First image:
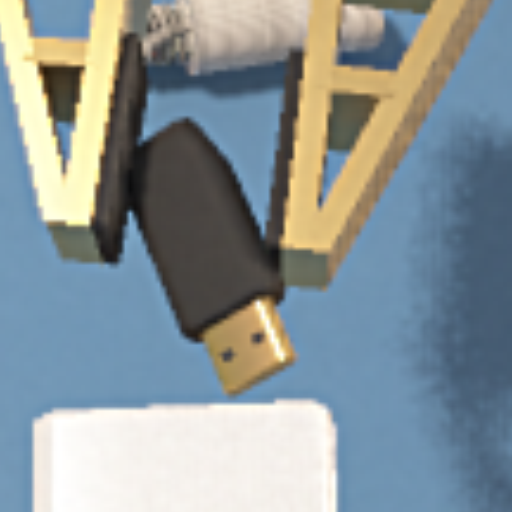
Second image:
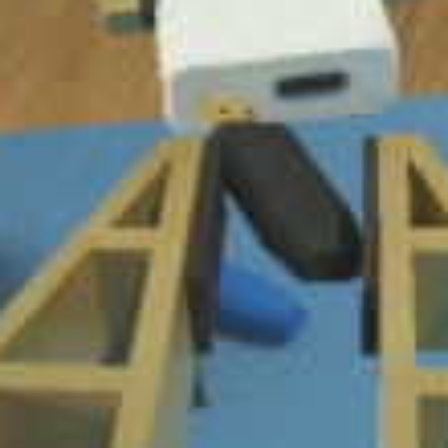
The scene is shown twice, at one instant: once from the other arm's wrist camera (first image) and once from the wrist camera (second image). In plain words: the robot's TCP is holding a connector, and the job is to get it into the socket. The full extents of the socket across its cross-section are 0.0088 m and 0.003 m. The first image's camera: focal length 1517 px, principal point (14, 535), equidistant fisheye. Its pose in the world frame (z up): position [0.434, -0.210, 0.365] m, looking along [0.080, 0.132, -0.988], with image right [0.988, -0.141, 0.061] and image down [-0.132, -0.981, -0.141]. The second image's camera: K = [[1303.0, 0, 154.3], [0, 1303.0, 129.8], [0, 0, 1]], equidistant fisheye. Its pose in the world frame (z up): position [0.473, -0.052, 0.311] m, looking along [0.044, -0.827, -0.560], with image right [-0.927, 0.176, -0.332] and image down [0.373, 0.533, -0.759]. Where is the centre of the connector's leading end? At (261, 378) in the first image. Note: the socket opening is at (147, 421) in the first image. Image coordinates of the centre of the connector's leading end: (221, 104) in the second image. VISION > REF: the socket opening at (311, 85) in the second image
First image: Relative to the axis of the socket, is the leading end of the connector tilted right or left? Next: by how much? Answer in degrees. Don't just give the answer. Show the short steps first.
Leading end at (261, 378)
20 mm back along its center line: (190, 209)
If it were straight, that would be at (252, 192)
The difference has a component of 62.2 px left
At about 9.86 px/mm, that's 62.2 / 9.86 = 6.3 mm
Its tail end leans asin(6.3 / 20) = 18° that way, so its leading end points right
Final answer: Right, 18°
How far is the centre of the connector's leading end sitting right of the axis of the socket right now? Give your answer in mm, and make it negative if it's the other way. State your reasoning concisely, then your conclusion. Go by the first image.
Leading end at (261, 378), socket at (147, 421)
Gap along the axis ≈ 3.5 mm
Pushed straight in, it lands at (262, 412)
Its miss has a component of 115.5 px right
Scale that way ≈ 10.31 px/mm
Offset = 115.5 / 10.31 = 11.2 mm
Final answer: 11.2
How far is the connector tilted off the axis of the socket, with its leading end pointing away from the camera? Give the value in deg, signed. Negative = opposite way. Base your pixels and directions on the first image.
-4
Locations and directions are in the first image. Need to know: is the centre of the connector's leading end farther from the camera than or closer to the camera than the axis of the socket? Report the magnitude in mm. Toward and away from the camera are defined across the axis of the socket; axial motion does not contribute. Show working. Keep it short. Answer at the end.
The first image: leading end at (261, 378), socket at (147, 421)
The second image: leading end at (221, 104), socket at (311, 85)
Let g be the gap along the axis, d the offset away from the first image's camera, and s the offset to the right in the first image
s ≈ 11.2 mm
In the first image it looks 4.1 mm out along the axis: 0.96 g - 0.28 d + 0.01 s = 4.1
In the second image it looks -0.5 mm out along the axis: 0.62 g + 0.78 d - 0.1 s = -0.5
Solving: g = 3.6 mm, d = -2.0 mm
Final answer: Closer, 2.0 mm
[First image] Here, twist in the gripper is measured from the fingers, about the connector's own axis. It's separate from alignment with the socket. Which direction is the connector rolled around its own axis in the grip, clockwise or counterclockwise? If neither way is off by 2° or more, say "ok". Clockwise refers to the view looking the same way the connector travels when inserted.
Clockwise
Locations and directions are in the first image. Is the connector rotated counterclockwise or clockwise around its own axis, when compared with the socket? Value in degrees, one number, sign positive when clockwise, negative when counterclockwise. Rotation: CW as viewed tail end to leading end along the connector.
28
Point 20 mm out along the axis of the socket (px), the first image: (143, 235)
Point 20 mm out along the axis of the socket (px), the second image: (338, 196)
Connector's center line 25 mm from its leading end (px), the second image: (318, 244)
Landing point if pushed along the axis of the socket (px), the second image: (218, 85)
